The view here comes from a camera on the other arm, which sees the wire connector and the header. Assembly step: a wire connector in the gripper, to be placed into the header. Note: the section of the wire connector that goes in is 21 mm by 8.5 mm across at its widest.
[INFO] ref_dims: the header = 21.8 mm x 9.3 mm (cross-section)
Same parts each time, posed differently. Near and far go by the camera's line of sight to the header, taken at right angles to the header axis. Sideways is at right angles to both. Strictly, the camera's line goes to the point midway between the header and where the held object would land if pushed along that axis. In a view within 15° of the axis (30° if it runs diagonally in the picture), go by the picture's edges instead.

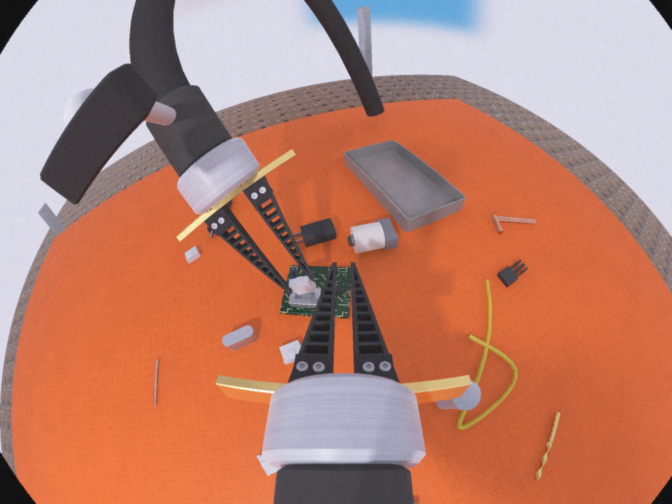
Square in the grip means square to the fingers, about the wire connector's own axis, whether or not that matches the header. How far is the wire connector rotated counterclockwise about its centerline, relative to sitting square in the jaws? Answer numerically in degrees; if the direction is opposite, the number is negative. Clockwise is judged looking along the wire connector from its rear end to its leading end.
-24.2
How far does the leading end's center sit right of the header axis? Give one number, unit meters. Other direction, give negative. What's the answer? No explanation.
0.0047
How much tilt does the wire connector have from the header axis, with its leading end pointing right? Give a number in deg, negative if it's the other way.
16.6
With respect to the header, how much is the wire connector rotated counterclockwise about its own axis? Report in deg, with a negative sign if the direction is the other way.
5.1
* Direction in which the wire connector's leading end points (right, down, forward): [0.38, 0.57, 0.73]

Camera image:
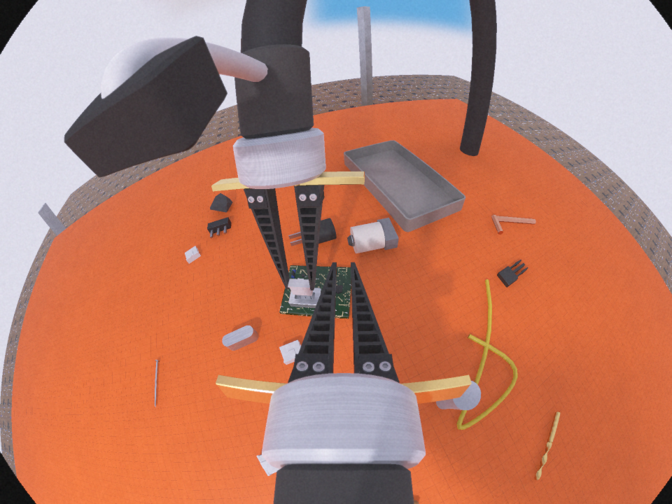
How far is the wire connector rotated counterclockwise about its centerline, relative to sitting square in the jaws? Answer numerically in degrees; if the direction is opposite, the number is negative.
0.0
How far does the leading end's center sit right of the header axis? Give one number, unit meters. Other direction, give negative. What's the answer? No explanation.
0.0000
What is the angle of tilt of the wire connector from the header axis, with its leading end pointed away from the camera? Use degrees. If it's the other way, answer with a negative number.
0.0
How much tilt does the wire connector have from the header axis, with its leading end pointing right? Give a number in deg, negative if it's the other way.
0.0
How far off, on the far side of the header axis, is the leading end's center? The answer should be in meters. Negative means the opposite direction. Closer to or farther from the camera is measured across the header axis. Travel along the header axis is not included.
0.0000
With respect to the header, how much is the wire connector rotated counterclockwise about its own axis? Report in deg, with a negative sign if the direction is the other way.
0.0
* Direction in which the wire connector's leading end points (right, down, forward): [0.07, 0.61, 0.79]

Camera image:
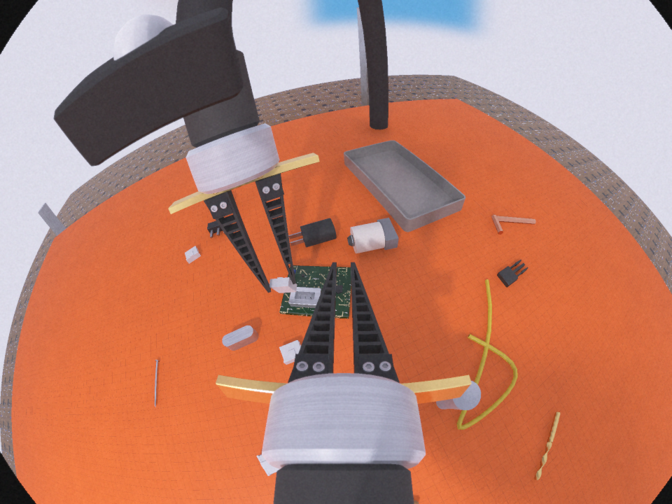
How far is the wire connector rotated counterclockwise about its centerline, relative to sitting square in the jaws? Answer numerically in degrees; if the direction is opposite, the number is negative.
-23.9
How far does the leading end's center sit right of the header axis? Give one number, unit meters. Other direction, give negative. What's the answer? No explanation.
-0.0129
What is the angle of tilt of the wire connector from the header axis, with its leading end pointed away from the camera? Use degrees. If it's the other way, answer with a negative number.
0.4
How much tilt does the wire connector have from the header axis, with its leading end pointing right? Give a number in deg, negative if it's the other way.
17.6
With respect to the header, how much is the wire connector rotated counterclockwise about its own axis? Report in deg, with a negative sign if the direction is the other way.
0.9
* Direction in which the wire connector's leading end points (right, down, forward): [0.33, 0.46, 0.83]

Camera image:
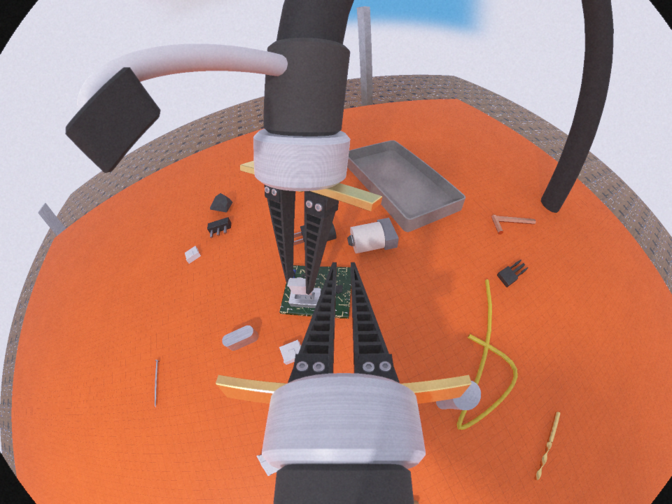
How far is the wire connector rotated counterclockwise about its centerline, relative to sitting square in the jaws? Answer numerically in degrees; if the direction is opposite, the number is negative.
26.3
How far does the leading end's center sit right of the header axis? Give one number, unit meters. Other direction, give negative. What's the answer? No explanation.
-0.0001
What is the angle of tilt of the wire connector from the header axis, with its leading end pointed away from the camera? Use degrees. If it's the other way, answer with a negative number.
0.0
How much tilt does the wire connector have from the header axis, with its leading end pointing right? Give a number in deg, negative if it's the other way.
0.0
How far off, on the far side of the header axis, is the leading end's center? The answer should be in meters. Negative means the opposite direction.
-0.0002
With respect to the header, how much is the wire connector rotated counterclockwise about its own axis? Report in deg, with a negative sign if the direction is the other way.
0.0
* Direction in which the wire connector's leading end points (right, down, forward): [0.07, 0.61, 0.79]

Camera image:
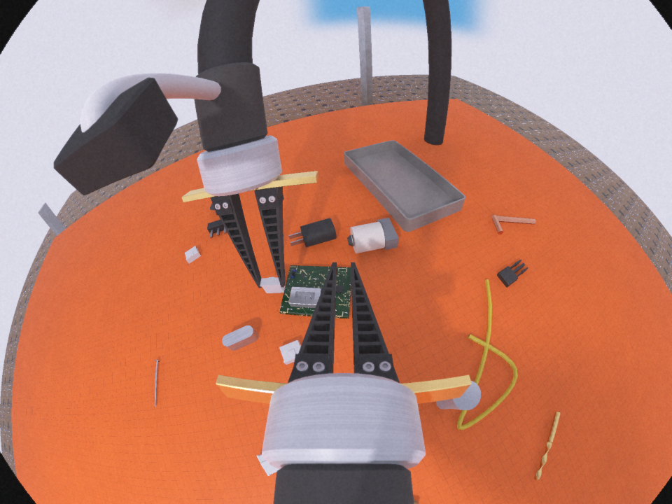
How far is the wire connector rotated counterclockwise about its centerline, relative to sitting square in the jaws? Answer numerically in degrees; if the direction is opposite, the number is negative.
0.0
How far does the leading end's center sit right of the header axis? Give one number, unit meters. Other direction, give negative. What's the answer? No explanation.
-0.0256
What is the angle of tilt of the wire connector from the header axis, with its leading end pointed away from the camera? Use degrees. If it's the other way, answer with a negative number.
-0.6
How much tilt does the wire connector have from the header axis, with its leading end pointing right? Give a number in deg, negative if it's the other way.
0.9
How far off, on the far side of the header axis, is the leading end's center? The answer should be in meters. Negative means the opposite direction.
0.0219
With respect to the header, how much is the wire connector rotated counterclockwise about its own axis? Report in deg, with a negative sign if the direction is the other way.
6.5
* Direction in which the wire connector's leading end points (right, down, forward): [0.08, 0.61, 0.79]
